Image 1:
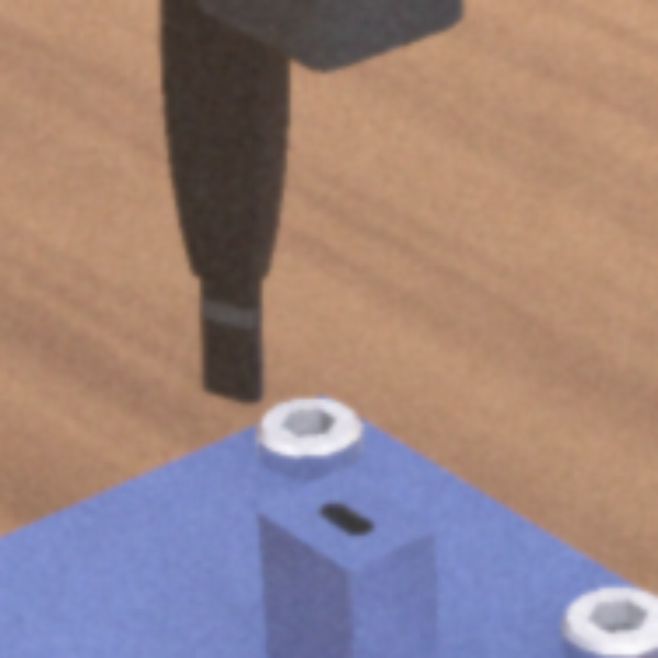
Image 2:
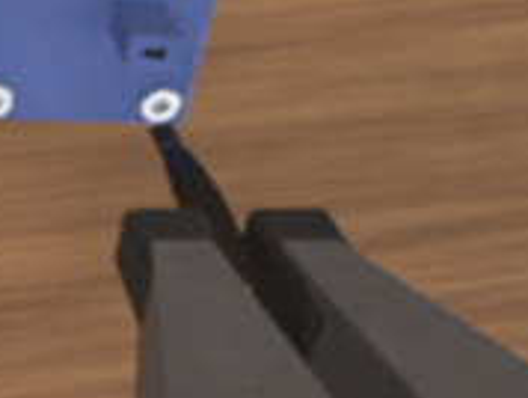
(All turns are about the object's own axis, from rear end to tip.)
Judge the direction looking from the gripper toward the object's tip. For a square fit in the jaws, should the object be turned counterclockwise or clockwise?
Clockwise
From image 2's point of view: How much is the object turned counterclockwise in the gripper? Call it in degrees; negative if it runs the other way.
21
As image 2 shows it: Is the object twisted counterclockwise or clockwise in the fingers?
Counterclockwise
